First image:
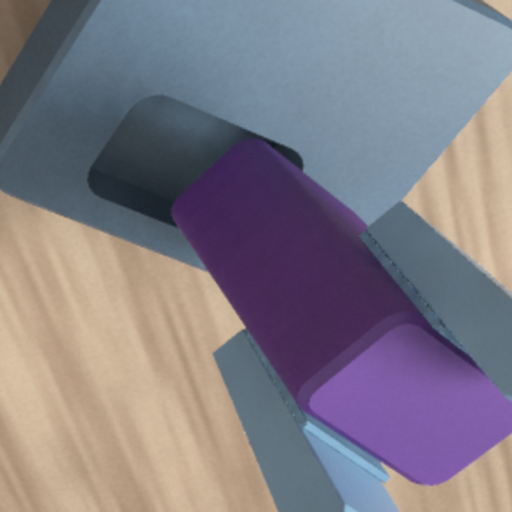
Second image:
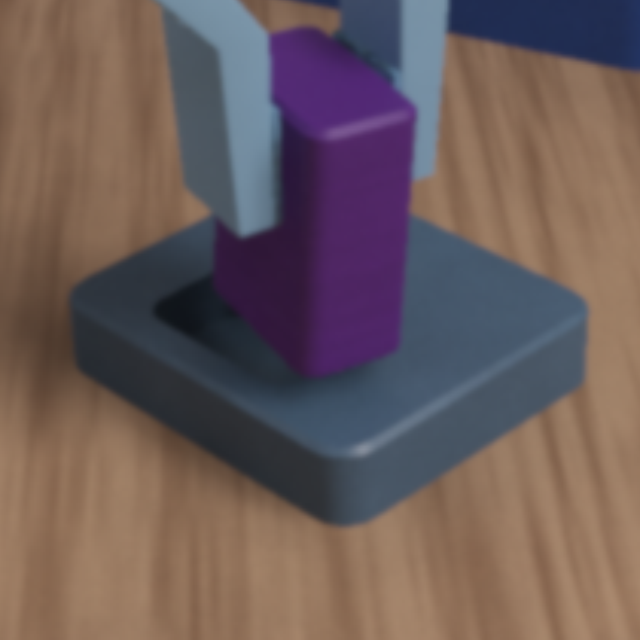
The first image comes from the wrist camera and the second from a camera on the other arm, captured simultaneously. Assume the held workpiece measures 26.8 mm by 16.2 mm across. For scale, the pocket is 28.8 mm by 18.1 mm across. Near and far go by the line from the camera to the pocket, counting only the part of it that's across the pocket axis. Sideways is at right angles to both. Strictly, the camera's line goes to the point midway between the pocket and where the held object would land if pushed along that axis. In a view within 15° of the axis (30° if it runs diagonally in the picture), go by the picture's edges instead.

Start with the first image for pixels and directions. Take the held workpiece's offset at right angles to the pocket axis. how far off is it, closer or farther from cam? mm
farther, 8.2 mm
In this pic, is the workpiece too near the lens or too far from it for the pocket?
Too far
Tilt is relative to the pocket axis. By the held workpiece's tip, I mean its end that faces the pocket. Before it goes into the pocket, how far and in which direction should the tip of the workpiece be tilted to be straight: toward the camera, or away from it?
3° away from the camera
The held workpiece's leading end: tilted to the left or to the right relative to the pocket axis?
Left
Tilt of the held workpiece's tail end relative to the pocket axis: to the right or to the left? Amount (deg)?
Right, 3°
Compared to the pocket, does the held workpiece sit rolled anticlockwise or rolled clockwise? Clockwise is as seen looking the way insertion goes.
Clockwise
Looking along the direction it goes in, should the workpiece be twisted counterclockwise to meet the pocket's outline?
Yes.
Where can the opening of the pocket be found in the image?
[195, 173]
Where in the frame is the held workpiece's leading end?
[264, 214]
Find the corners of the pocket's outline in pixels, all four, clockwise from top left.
[145, 86], [315, 158], [241, 253], [76, 188]
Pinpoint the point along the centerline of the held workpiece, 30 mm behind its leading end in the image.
[383, 362]
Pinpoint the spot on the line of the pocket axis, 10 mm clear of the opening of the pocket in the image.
[220, 213]
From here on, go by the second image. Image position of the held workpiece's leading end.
[304, 318]
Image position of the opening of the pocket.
[256, 322]
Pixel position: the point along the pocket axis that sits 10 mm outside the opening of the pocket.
[254, 261]
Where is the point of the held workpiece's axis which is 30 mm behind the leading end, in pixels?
[313, 126]
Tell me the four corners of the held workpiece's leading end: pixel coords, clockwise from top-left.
[213, 286], [303, 259], [399, 352], [306, 382]
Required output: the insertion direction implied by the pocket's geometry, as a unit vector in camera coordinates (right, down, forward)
[0.06, 0.86, 0.51]
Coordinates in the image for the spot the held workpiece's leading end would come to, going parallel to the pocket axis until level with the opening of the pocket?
[305, 348]
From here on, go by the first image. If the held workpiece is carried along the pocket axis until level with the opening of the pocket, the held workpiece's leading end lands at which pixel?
[250, 195]
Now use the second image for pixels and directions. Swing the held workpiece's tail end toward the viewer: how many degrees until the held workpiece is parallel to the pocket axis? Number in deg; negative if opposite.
-2
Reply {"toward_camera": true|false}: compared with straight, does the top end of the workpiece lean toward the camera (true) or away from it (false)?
{"toward_camera": true}
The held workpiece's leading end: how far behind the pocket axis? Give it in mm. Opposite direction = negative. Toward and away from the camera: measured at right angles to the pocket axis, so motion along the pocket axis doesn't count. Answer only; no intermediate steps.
-6.9
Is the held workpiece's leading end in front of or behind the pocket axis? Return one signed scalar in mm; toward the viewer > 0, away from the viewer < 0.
6.9
